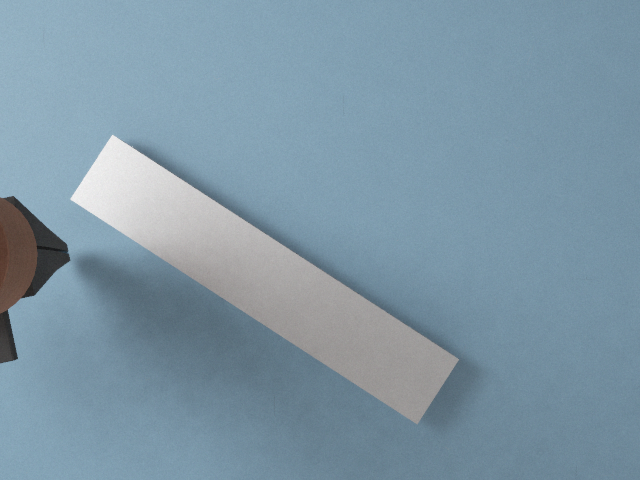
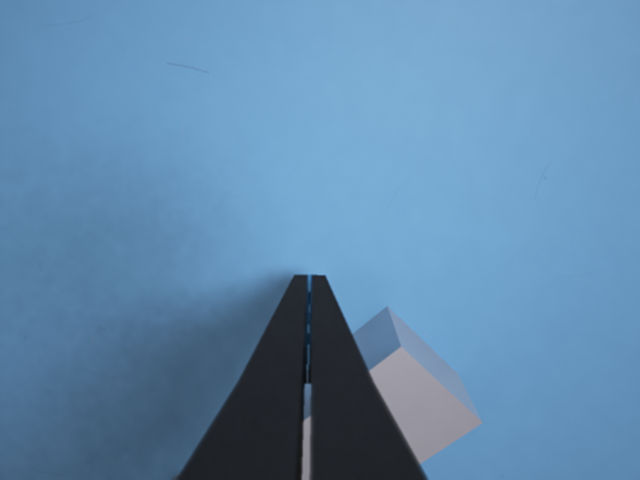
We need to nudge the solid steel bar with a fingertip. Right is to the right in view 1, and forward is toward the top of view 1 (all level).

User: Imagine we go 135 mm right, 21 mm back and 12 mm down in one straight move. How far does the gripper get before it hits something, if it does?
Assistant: About 54 mm
